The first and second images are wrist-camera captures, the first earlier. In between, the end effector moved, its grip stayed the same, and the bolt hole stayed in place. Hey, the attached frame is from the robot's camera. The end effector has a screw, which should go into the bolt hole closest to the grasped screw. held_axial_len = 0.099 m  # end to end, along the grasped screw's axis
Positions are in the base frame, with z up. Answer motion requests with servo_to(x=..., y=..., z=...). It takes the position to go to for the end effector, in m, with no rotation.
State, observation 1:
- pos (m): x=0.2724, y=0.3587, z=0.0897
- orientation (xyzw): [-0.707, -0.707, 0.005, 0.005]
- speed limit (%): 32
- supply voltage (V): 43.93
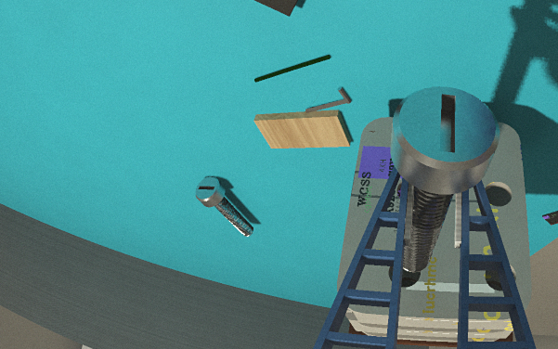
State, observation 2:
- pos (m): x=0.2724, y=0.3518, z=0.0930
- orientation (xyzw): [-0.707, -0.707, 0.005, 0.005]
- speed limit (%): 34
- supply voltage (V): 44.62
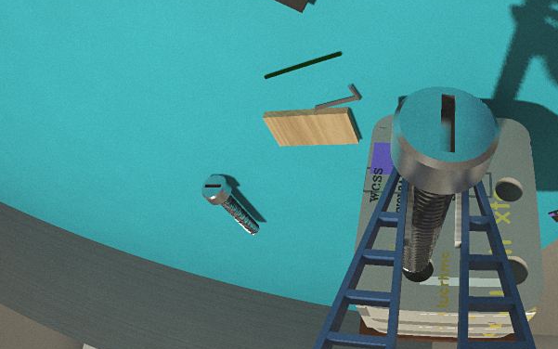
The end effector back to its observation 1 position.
servo_to(x=0.2724, y=0.3587, z=0.0897)
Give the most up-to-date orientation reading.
[-0.707, -0.707, 0.005, 0.005]
